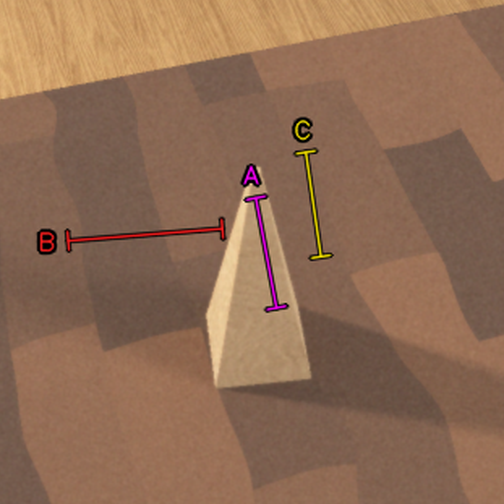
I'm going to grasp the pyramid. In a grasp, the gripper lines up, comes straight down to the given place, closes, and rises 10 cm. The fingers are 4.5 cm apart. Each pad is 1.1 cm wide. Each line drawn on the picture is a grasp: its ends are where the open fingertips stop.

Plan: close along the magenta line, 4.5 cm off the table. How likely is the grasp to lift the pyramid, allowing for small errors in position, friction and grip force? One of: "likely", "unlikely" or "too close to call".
likely
